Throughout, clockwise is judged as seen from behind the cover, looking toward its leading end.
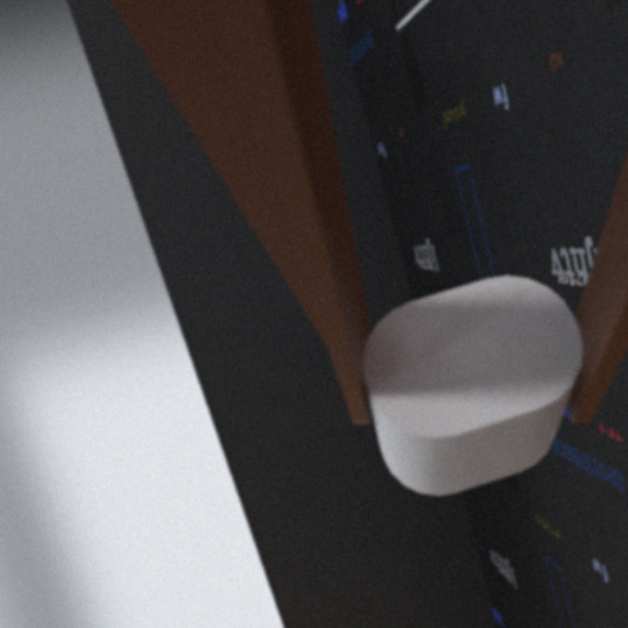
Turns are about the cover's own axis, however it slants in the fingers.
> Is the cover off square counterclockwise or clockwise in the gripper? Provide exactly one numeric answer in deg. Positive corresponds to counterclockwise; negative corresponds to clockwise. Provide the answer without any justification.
18.6
